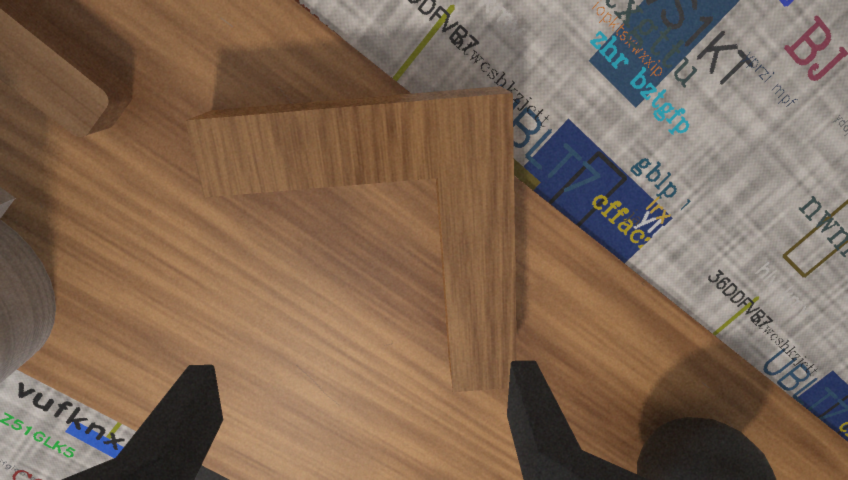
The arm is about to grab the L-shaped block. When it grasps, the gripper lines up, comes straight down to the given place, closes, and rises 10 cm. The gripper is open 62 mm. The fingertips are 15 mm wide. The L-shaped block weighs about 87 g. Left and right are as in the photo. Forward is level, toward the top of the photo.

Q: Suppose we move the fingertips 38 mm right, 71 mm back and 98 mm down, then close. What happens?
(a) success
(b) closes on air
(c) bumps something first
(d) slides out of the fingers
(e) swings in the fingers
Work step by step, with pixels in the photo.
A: Open fingertips: (405, 383) and (546, 381)
Their height above the table: 18 mm
Way in: clear.
The fingers overlap it by 8 mm from their tips.
Width at the pads: 26 mm
Once gripped, the pads press on it head-on.
Weight: about 87 g
Center of mass: (414, 206), 82 mm horizontally from the middle of where it's gripped
The pads can hold that.
Answer: a
